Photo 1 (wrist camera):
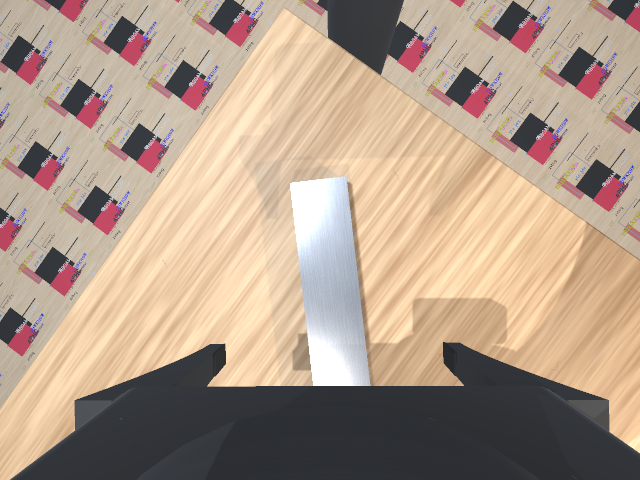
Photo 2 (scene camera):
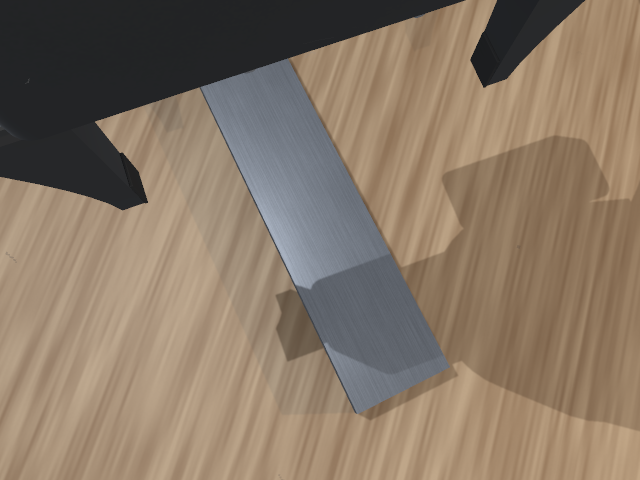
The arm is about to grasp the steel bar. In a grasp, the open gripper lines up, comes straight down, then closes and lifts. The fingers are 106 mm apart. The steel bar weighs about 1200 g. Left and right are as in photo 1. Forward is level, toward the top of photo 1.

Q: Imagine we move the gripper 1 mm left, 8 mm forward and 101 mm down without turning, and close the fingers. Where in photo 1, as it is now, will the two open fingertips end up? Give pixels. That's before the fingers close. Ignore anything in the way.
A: (266, 298) and (398, 296)

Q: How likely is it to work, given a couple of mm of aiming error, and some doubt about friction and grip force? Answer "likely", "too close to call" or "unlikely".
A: too close to call
